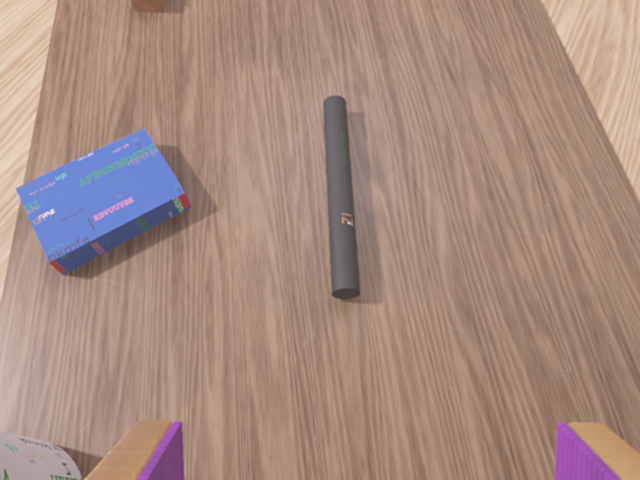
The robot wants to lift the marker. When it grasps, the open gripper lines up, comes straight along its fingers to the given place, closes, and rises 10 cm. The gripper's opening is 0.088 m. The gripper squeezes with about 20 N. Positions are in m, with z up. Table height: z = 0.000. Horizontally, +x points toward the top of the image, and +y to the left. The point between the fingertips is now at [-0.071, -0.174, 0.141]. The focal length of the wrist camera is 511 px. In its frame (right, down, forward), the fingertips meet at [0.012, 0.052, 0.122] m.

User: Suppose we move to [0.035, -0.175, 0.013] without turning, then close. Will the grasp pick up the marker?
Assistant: Yes
